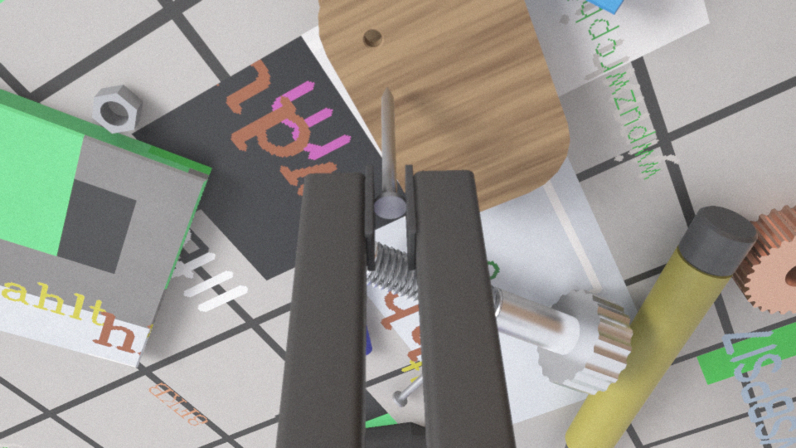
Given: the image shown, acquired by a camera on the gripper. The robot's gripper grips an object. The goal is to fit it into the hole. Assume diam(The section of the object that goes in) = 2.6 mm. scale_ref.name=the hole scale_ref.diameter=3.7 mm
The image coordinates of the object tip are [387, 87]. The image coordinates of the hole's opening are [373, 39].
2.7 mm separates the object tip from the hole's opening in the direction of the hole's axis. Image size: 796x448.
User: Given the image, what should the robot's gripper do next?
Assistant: Swing the object's rear end 11° nearer to the camera, pivoting on its tip. Move the object 2.8 mm to the left and 9.3 mm nearer to the camera. Then guide it straight in.
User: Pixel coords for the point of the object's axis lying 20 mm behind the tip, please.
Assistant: [388, 150]
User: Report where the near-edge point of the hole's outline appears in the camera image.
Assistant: [373, 30]
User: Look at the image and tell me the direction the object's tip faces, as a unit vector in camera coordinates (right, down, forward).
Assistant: [-0.03, -0.74, 0.67]
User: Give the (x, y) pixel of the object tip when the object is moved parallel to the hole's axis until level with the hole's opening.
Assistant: [387, 82]
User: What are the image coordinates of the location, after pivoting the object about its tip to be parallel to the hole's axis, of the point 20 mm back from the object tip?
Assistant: [388, 132]
